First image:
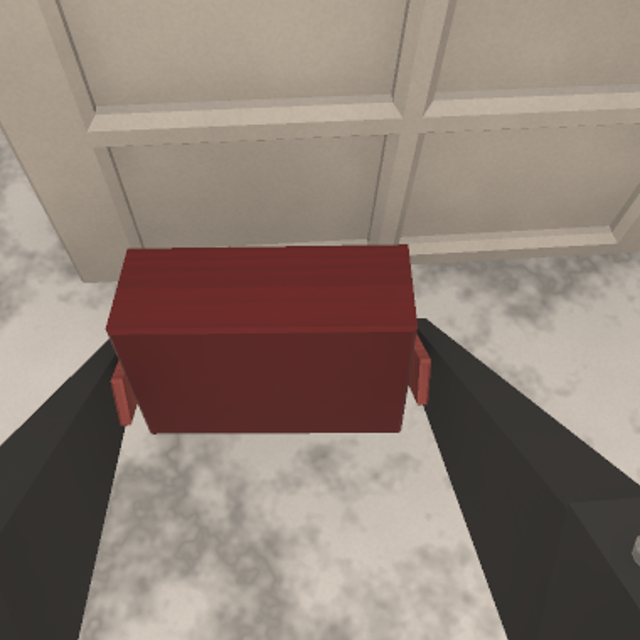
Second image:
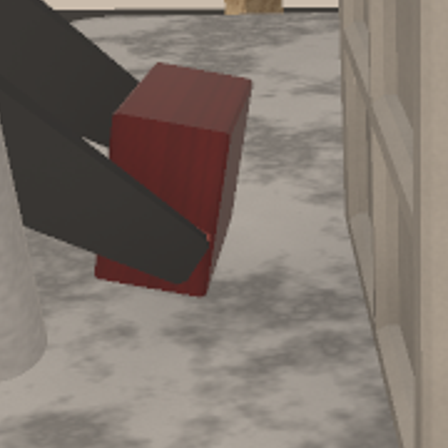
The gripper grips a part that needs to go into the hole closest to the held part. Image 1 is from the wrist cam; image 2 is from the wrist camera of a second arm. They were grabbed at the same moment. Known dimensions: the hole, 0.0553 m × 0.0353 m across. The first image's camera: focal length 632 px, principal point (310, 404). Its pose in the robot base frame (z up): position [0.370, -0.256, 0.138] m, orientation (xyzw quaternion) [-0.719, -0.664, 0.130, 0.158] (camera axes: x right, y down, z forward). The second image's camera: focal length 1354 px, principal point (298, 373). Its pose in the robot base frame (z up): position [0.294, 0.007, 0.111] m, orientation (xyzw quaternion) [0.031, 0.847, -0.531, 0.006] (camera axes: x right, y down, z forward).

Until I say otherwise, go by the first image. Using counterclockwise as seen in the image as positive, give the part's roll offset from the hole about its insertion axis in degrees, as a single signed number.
3
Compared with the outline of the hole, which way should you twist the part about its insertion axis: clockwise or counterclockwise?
Twist it clockwise.
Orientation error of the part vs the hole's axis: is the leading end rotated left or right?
right
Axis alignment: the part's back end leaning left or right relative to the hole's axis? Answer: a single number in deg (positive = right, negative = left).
-6
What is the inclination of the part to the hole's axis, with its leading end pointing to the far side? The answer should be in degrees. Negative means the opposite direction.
12
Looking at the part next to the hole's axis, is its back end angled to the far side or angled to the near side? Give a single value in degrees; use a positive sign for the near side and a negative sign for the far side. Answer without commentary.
12
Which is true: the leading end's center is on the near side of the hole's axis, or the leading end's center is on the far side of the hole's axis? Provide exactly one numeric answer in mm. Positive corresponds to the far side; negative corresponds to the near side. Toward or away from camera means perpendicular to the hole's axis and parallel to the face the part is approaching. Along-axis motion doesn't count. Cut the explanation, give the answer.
-1.1
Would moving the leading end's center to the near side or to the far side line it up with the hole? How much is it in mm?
1.1 mm to the far side
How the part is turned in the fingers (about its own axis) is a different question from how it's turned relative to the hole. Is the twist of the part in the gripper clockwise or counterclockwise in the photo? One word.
counterclockwise
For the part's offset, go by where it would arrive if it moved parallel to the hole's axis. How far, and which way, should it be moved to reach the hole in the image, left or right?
2.7 mm left
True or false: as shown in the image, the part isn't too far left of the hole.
True
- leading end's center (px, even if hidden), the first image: (273, 305)
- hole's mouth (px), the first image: (254, 209)
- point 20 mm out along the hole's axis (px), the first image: (259, 285)
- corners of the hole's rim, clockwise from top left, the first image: (106, 155), (388, 142), (369, 252), (145, 264)
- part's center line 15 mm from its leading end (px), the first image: (269, 362)
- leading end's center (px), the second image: (231, 181)
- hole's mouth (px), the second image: (358, 175)
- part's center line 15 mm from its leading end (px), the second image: (157, 168)
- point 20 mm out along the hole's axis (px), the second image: (259, 181)
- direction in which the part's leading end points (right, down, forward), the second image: [0.98, 0.17, 0.02]
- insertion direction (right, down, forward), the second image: [1.00, -0.06, 0.02]
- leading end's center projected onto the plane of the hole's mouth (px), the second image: (359, 174)
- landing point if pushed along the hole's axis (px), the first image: (266, 205)
